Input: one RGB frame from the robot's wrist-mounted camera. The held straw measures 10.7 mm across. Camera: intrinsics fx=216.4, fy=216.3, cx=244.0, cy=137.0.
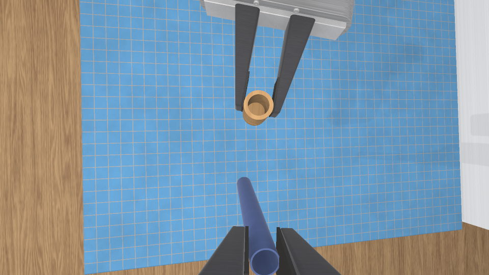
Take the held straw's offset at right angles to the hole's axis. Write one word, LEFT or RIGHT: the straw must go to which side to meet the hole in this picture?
RIGHT
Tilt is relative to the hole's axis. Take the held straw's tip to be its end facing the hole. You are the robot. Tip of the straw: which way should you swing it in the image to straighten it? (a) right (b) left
a
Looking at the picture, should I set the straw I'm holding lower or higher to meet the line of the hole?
higher
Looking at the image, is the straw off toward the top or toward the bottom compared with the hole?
It's off toward the bottom of the image.
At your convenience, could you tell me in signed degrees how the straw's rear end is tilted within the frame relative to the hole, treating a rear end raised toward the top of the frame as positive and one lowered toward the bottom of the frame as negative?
-9°
